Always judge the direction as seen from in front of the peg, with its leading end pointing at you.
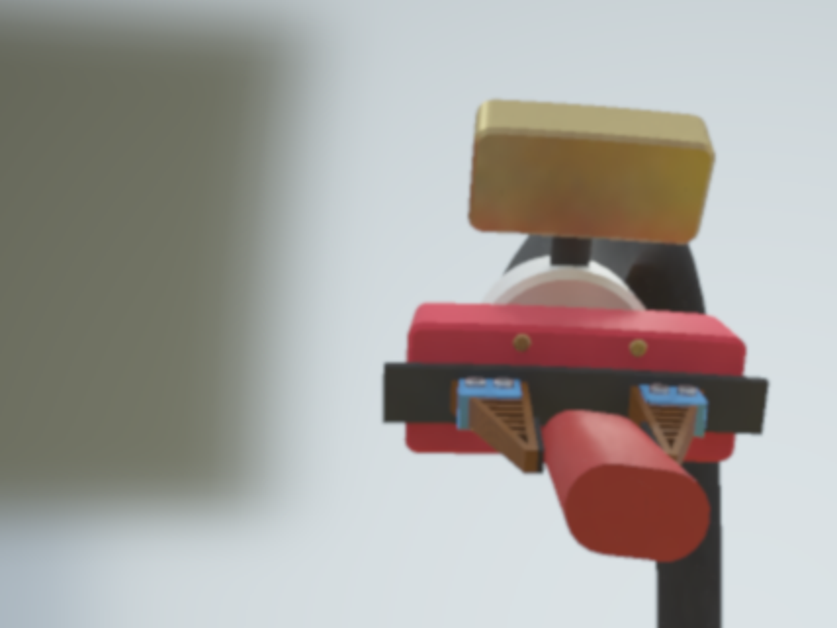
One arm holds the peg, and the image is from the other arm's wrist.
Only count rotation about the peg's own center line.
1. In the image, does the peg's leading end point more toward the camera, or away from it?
toward
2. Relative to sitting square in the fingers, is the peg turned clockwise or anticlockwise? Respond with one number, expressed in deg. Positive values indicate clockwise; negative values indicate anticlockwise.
+5
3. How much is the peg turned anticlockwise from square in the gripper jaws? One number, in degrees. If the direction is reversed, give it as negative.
-5
